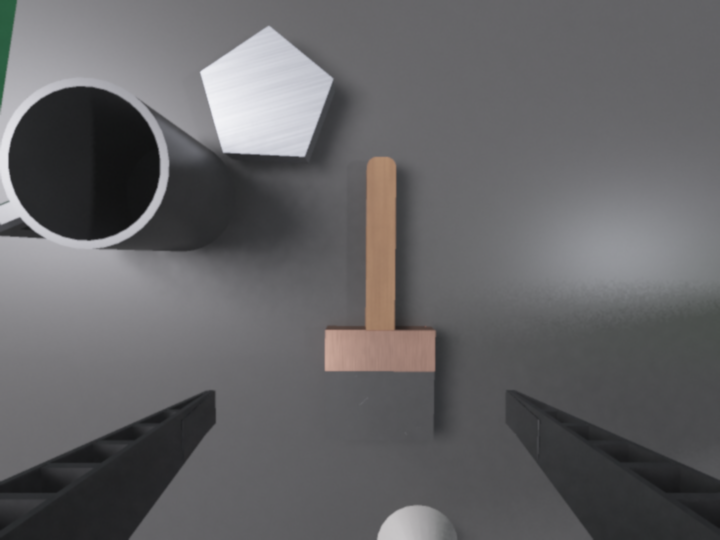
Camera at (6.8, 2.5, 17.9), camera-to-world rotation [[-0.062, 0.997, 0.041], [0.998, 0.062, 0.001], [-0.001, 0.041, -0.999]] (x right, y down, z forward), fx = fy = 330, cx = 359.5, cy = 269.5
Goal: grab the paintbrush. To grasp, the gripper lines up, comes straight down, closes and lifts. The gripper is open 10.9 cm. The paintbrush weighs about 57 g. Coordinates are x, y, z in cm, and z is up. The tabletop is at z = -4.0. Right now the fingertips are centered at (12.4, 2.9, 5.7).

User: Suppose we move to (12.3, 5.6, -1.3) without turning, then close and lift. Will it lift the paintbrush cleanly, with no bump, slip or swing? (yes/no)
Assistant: no

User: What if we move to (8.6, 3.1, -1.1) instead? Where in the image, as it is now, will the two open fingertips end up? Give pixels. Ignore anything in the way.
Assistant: (275, 287) and (464, 287)

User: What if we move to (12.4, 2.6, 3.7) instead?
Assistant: (229, 385) and (479, 385)
